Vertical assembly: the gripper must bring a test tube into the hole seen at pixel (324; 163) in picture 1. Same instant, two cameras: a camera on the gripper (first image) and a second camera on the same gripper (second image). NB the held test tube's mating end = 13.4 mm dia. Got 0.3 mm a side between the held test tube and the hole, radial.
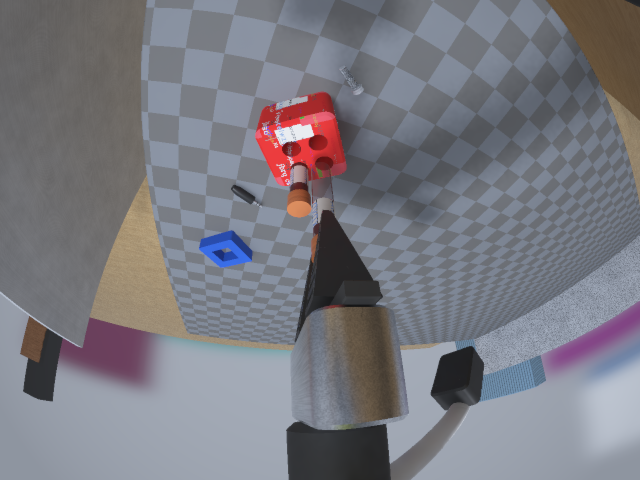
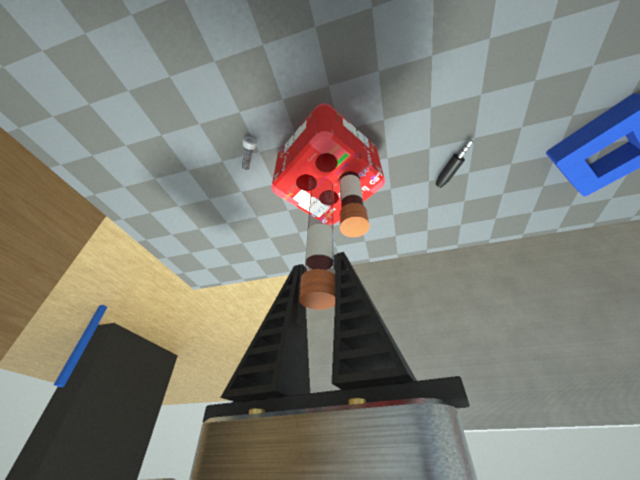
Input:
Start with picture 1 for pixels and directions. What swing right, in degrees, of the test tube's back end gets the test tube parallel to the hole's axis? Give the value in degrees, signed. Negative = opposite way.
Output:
0
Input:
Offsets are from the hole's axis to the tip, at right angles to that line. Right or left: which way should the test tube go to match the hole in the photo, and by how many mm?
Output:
Right, 3 mm
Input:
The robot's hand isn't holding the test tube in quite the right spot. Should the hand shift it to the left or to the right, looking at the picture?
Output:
It should shift it to the right.
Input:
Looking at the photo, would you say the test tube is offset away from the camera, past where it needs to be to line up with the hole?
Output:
No
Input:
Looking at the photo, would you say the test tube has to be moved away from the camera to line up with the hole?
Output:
Yes
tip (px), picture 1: (320, 168)
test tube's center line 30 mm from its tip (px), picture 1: (322, 197)
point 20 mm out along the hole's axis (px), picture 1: (326, 180)
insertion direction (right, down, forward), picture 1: [-0.05, -0.81, 0.58]
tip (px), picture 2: (322, 185)
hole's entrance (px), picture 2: (326, 163)
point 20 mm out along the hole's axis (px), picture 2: (327, 183)
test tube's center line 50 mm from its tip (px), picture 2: (319, 252)
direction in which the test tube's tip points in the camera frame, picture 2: [0.03, -0.77, 0.63]
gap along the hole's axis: 14 mm
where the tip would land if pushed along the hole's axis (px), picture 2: (321, 171)
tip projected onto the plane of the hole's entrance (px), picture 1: (319, 157)
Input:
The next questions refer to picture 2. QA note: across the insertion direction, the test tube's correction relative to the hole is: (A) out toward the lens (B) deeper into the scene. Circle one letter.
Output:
A
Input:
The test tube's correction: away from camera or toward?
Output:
Toward the camera.
